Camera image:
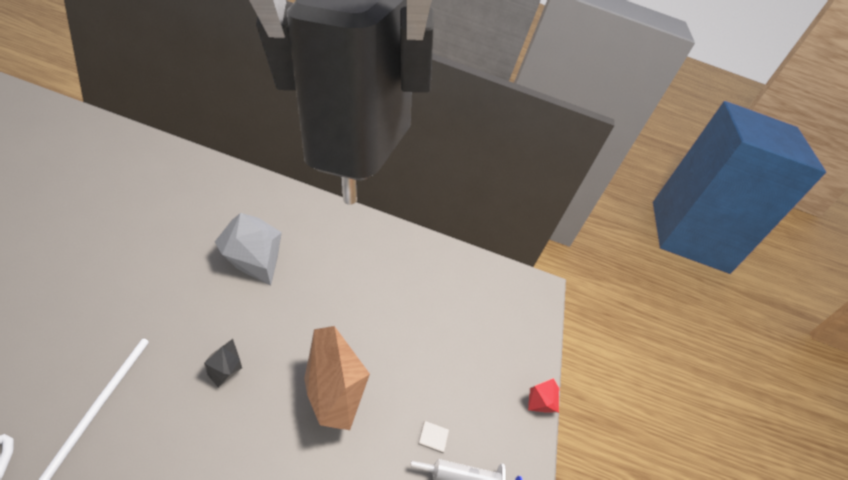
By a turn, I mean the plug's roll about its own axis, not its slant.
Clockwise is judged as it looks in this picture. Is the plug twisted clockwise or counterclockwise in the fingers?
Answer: clockwise
